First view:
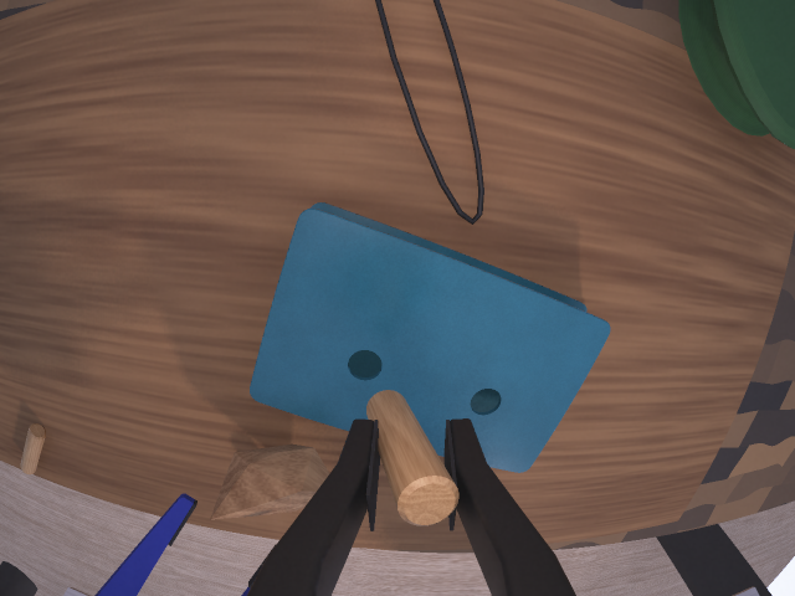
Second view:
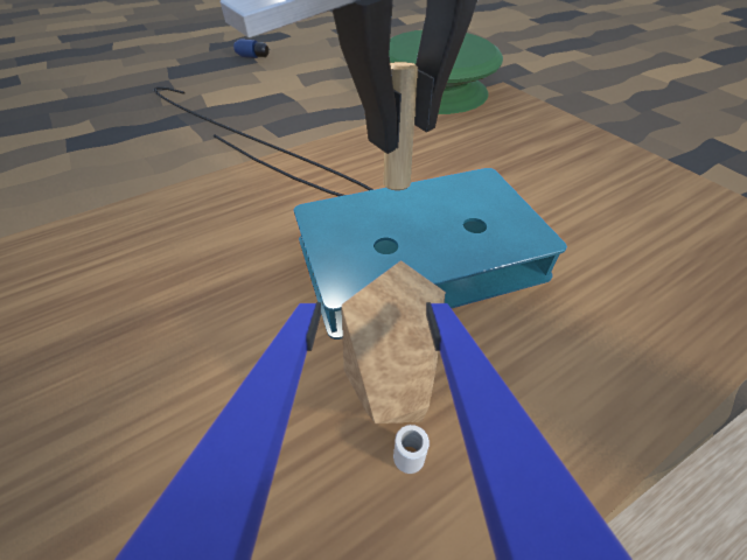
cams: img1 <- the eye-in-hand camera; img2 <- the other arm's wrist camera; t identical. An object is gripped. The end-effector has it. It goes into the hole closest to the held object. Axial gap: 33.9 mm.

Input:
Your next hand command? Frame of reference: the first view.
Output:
Tilt the object's back end 8 deg left and 10 deg away from the camera, pivoting on its tip. Move the object 7.6 mm left and 2.3 mm away from the camera. Then push it straight in.
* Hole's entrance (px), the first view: (365, 365)
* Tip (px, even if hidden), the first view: (386, 407)
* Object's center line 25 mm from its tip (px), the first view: (402, 443)
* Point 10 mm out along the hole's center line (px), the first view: (364, 377)
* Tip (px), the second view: (396, 186)
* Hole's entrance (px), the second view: (386, 245)
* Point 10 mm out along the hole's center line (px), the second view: (386, 231)
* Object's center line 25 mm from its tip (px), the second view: (399, 134)
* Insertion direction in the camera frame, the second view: [0.00, 0.67, 0.74]
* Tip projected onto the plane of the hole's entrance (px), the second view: (394, 237)
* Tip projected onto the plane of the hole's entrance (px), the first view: (384, 360)
